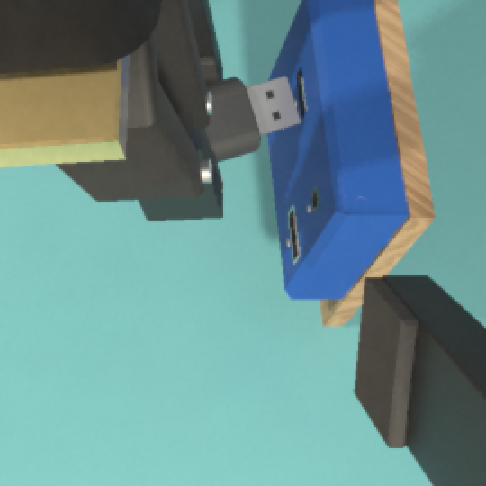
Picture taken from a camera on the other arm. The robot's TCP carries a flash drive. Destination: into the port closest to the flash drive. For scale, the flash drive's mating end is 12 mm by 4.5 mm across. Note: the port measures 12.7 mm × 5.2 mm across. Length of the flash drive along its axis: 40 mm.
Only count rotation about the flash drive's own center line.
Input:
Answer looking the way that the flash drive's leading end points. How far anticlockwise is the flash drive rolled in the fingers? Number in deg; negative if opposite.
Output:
-21

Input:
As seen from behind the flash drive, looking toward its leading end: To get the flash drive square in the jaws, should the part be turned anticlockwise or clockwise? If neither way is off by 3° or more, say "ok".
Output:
Anticlockwise

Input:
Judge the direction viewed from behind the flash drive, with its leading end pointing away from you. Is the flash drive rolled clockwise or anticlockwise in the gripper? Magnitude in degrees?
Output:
21° clockwise

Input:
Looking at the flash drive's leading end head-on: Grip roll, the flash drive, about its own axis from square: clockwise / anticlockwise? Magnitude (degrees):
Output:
21° anticlockwise
